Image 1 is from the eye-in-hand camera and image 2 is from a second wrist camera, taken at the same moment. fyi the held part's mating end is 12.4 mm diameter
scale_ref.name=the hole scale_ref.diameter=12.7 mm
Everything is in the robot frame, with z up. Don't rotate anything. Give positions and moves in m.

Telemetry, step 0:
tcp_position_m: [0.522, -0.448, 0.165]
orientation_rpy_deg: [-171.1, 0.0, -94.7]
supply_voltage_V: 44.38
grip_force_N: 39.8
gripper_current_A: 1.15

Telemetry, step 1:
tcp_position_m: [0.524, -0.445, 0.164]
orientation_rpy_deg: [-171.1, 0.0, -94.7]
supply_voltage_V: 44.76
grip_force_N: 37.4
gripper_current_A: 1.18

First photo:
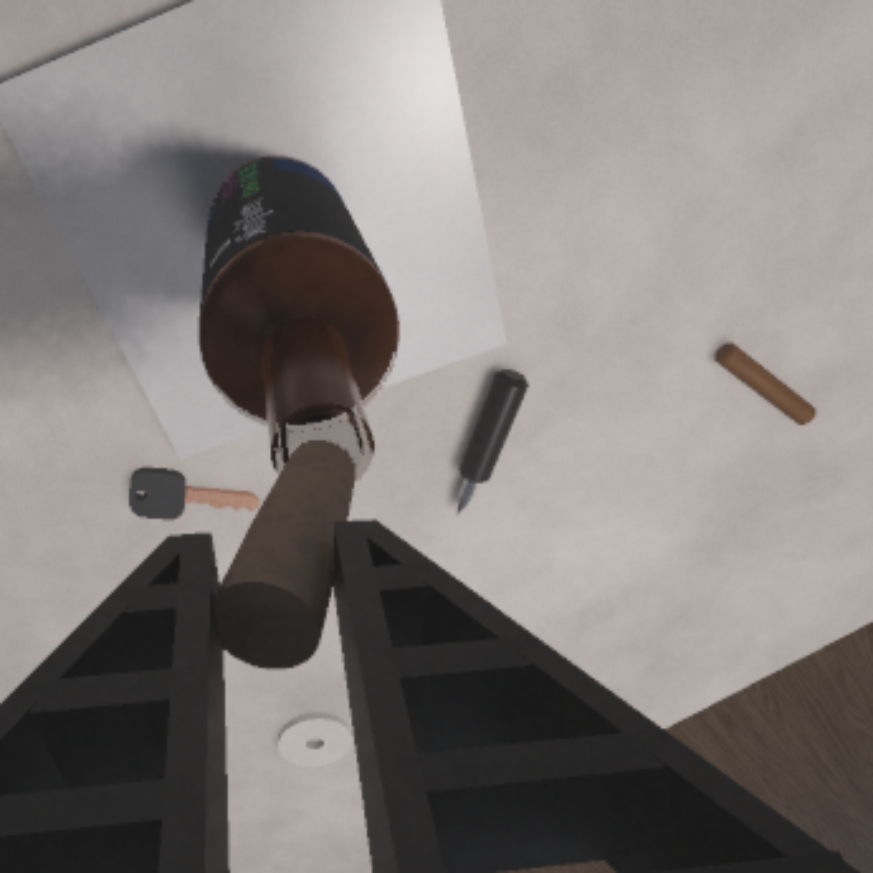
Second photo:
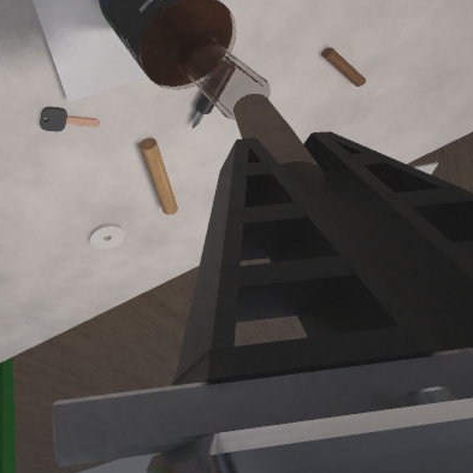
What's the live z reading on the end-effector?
0.164 m
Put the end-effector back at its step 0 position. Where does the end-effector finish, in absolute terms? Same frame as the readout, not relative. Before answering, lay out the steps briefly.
Now at [0.524, -0.445, 0.164]
Move by [-0.002, -0.003, 0.001]
x: 0.524 - 0.002 = 0.522
y: -0.445 - 0.003 = -0.448
z: 0.164 + 0.001 = 0.165
So: [0.522, -0.448, 0.165]
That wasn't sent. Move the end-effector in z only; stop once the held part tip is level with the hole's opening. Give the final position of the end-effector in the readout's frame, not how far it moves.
[0.524, -0.445, 0.159]
